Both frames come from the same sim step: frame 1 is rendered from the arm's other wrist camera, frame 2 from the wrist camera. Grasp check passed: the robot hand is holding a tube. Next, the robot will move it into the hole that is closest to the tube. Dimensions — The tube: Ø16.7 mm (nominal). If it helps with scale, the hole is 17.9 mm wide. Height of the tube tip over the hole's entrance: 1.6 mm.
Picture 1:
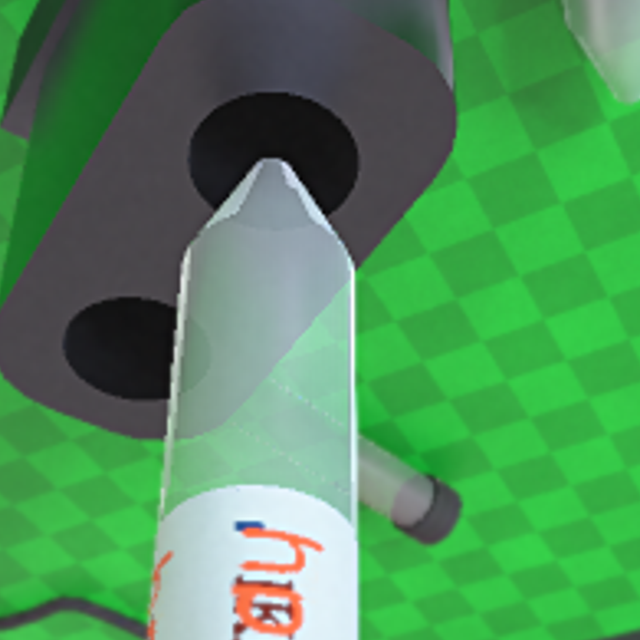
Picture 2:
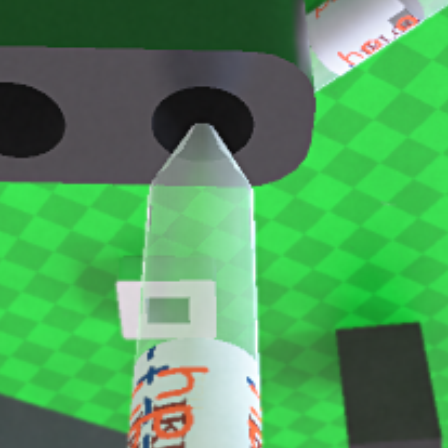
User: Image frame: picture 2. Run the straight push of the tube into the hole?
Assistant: Yes. It's lined up and straight, so push it straight in.

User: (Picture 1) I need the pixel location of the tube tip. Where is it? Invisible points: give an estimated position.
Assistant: (272, 174)

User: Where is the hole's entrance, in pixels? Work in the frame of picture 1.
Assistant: (273, 164)

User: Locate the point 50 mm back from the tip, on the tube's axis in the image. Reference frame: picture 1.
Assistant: (255, 576)

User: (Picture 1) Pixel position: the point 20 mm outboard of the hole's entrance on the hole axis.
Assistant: (267, 301)

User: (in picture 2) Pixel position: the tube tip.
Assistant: (202, 131)

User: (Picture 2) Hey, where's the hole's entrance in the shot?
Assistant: (202, 125)

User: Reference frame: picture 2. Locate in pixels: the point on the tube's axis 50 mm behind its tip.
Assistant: (196, 393)

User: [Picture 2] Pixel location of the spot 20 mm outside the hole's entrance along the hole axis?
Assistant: (200, 212)

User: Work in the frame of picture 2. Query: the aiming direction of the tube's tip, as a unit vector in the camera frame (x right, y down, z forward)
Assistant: [0.01, -0.66, 0.75]

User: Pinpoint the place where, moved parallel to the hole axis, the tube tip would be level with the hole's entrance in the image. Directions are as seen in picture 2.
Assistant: (202, 125)

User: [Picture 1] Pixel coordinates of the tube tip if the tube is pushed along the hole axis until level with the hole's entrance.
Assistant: (272, 164)
